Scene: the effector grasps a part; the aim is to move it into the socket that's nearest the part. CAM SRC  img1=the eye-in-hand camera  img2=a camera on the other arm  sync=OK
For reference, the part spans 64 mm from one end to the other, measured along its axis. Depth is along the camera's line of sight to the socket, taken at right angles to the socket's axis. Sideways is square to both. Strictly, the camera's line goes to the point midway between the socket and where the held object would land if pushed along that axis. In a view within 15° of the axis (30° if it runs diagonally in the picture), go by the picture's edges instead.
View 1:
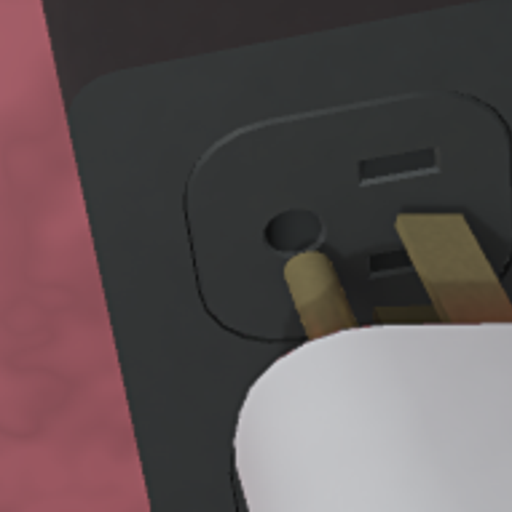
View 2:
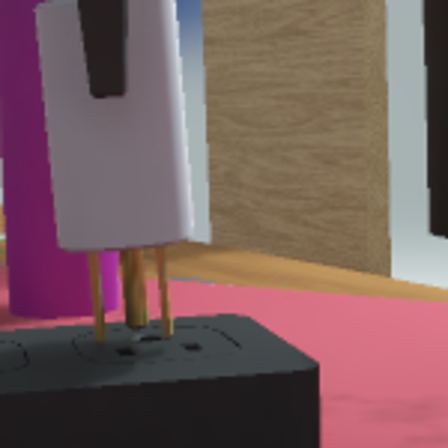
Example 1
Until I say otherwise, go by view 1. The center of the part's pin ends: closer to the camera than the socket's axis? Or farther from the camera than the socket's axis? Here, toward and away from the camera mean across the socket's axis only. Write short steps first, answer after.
View 1: tip at (364, 264), socket at (352, 223)
View 2: tip at (136, 332), socket at (153, 343)
Let g be the gap along the axis, d the offset away from view 1's camera, and s the offset to the right in view 1
s ≈ -0.6 mm
In view 1 it looks 4.1 mm out along the axis: 0.7 g + 0.71 d = 4.1
In view 2 it looks 2.3 mm out along the axis: 0.98 g - 0.08 d - 0.18 s = 2.3
Solving: g = 2.5 mm, d = 3.3 mm
Final answer: Farther

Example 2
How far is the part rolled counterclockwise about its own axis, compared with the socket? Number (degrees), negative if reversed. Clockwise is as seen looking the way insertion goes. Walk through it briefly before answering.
Across its tip, its midline runs from (283, 265) to (444, 263)
Matched to the socket, that would run from (283, 279) to (446, 250)
So it's rolled about 14° clockwise
Final answer: -14

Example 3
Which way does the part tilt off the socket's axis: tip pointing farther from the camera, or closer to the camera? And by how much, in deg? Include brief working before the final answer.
Tip at (364, 264)
20 mm back along its center line: (437, 429)
If it were straight, that would be at (436, 423)
The difference has a component of 6.8 px farther from the camera
At about 7.75 px/mm, that's 6.8 / 7.75 = 0.9 mm
Its back end leans asin(0.9 / 20) = 3° that way, so its tip points closer to the camera
Final answer: Closer, 3°
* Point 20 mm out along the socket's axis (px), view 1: (422, 375)
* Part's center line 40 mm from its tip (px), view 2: (117, 126)
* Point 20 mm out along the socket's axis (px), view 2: (149, 241)
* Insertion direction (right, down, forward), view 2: [0.06, 0.99, 0.14]
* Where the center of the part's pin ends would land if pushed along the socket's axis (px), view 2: (136, 345)
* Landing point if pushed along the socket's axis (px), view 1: (356, 247)
